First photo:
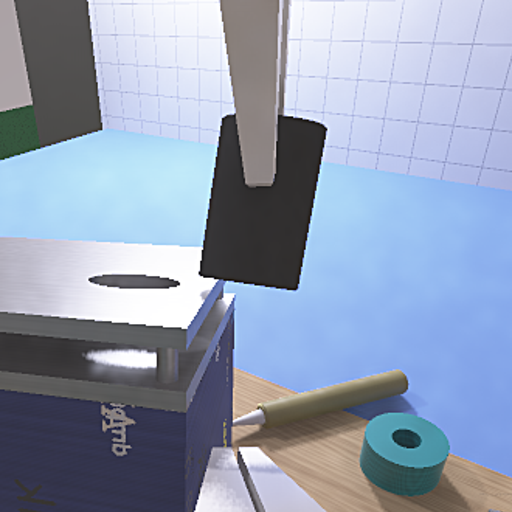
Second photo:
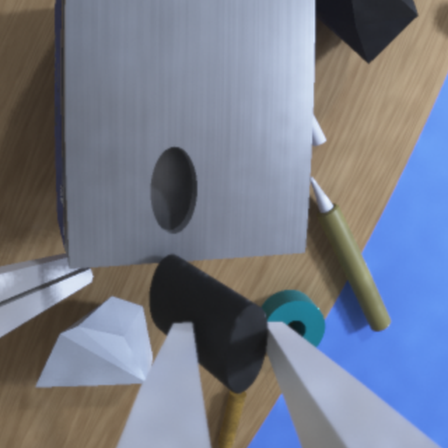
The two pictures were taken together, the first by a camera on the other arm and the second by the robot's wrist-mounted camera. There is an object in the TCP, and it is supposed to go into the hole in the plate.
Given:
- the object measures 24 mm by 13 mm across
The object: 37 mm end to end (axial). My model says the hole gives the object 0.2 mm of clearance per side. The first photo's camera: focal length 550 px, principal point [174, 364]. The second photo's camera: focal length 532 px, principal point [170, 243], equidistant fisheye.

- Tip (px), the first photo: [247, 283]
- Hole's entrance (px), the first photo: [134, 281]
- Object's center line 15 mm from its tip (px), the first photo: [257, 219]
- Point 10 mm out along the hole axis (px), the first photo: [132, 242]
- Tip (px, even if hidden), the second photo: [168, 293]
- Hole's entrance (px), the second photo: [174, 190]
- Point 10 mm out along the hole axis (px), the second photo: [184, 197]
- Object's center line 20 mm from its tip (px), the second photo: [207, 322]
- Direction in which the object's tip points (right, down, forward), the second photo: [-0.51, -0.30, 0.81]
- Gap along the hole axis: 2.0 mm
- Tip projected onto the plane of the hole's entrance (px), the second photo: [166, 290]
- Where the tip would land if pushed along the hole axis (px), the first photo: [246, 291]

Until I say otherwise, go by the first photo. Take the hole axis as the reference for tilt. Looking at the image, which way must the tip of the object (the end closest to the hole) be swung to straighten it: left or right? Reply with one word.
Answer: right

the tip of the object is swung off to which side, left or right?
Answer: left

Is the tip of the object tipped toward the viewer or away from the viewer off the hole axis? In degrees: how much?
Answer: Toward, 15°

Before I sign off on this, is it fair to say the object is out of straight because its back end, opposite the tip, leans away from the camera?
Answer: Yes

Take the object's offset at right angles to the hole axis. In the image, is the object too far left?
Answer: No

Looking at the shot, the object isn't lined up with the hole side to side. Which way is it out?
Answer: Right

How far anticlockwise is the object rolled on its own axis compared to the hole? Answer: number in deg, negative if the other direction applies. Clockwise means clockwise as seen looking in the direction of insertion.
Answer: 0

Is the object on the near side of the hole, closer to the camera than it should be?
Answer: Yes

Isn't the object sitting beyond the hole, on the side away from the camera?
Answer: No

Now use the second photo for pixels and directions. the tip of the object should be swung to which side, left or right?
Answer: right

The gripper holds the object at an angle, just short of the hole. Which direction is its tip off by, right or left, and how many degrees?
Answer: Left, 16 degrees
